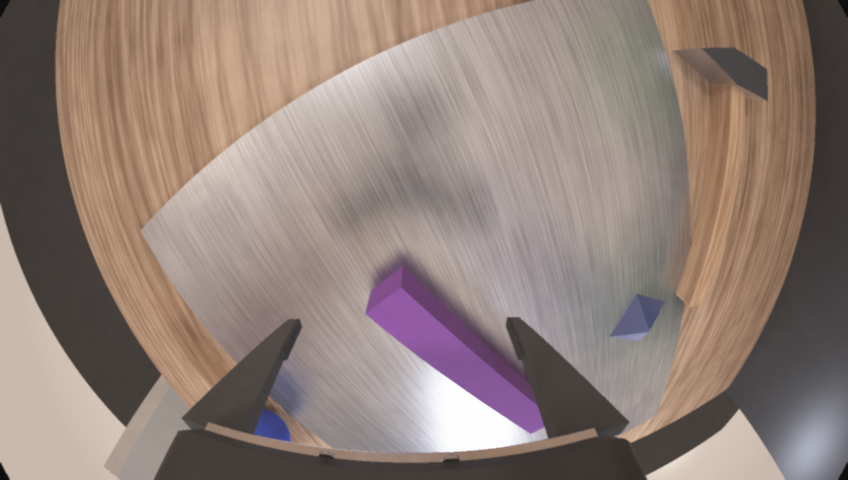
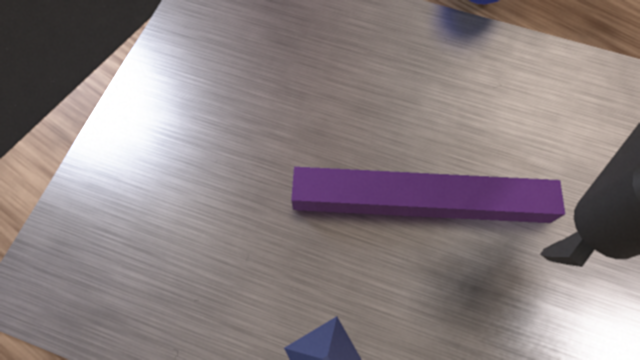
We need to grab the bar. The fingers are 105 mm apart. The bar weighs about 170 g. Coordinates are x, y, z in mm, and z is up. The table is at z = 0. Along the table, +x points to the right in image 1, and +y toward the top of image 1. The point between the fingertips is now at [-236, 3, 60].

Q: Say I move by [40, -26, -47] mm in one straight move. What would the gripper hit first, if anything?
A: The bar

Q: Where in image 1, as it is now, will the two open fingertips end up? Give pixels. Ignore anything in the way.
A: [387, 310] and [537, 304]

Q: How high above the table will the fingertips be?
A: 13 mm

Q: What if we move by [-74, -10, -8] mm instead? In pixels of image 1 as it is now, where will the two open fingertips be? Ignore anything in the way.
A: [208, 317] and [363, 329]

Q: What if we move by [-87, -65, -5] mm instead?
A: [221, 375] and [353, 393]

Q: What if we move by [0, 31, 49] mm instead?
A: [240, 339] and [555, 339]

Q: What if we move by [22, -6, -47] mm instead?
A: [358, 285] and [519, 281]

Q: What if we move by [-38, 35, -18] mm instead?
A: [239, 246] and [429, 244]

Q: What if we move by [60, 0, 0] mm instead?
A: [415, 326] and [603, 311]

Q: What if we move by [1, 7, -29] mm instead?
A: [315, 283] and [495, 280]

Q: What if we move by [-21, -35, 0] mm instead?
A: [283, 364] and [459, 369]
